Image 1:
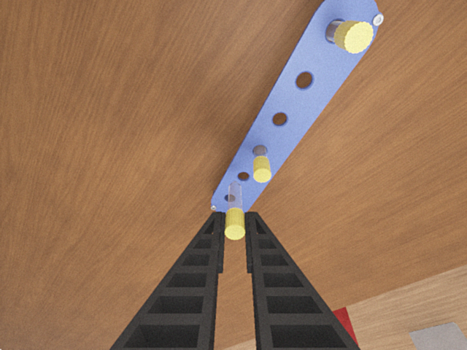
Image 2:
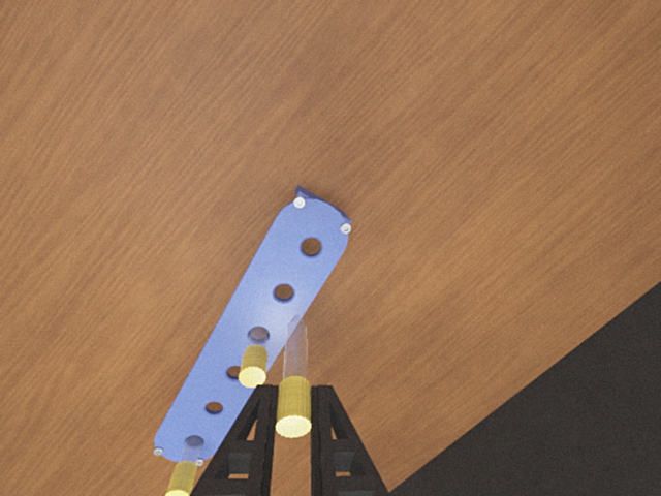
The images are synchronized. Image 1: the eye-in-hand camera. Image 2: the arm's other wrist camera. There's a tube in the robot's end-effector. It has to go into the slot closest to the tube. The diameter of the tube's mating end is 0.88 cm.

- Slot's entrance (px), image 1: [243, 177]
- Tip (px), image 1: [234, 181]
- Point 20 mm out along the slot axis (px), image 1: [243, 194]
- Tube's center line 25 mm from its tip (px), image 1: [234, 202]
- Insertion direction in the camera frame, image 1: [0.04, -0.62, 0.78]
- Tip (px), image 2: [297, 316]
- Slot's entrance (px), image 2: [283, 293]
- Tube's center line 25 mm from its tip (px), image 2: [295, 359]
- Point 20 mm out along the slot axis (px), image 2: [283, 316]
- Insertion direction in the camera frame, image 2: [-0.13, -0.36, 0.92]
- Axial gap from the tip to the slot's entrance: 12.3 mm
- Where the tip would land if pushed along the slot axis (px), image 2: [296, 303]
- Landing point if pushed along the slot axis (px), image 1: [235, 172]
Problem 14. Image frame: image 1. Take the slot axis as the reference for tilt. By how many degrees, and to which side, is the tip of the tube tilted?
2° to the left
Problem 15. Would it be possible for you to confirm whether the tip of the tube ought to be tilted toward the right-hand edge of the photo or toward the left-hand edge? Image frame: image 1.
It ought to be tilted toward the right-hand edge.
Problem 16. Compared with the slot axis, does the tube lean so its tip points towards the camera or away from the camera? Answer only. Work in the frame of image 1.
Away
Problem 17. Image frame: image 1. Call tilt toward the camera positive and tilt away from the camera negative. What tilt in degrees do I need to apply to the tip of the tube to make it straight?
+8°
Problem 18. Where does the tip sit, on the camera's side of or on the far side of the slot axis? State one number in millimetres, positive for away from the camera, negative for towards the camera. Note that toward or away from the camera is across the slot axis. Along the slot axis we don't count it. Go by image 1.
-5.0
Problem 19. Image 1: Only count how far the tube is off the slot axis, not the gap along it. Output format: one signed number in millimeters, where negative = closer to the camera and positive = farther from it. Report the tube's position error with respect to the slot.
-5.0
